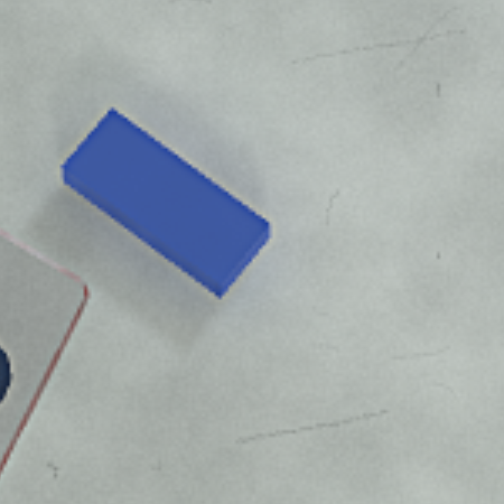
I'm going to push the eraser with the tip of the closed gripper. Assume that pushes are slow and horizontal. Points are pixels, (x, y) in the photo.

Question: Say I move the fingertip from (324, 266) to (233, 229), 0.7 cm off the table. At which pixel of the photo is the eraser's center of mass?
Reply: (165, 202)

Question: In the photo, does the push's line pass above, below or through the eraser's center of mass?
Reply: Through it

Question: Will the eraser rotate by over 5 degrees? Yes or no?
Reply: No
